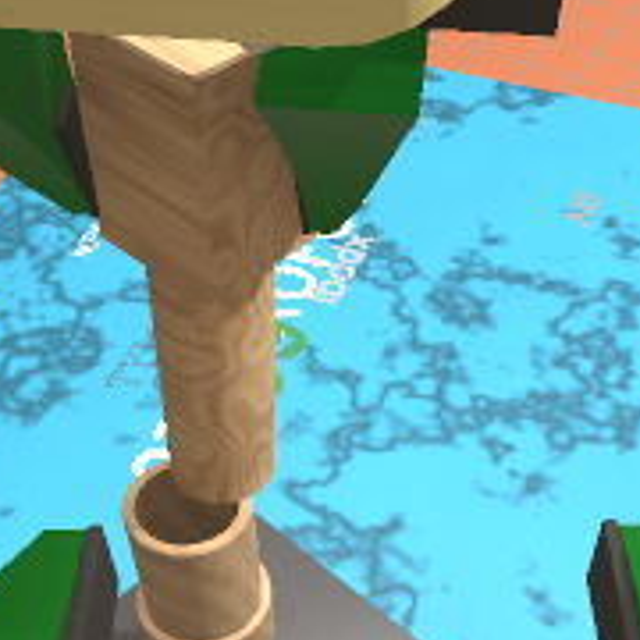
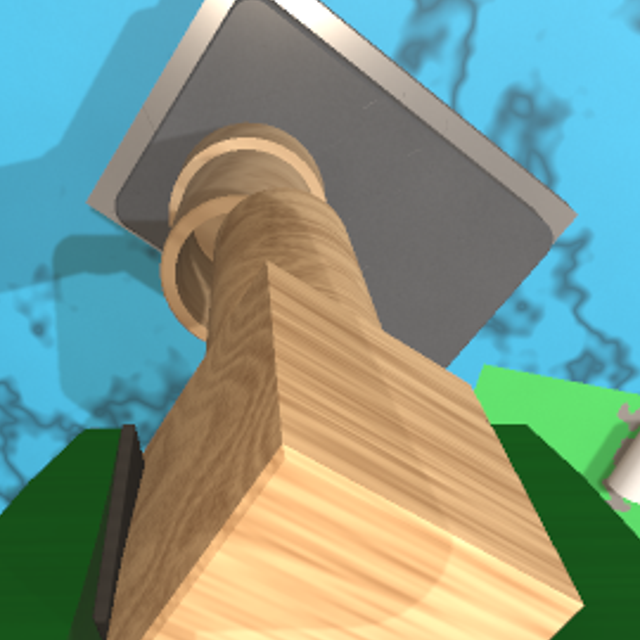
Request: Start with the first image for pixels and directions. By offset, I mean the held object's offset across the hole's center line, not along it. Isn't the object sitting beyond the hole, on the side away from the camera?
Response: Yes
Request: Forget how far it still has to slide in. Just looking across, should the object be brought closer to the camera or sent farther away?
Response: closer
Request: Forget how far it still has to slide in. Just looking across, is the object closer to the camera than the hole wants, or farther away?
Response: farther away
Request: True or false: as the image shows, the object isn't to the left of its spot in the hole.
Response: True
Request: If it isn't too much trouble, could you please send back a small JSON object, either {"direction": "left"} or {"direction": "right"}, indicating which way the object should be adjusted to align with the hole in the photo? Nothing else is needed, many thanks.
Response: {"direction": "left"}
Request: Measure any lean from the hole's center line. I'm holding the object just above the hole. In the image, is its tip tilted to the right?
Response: No
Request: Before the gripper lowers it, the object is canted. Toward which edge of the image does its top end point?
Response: Right
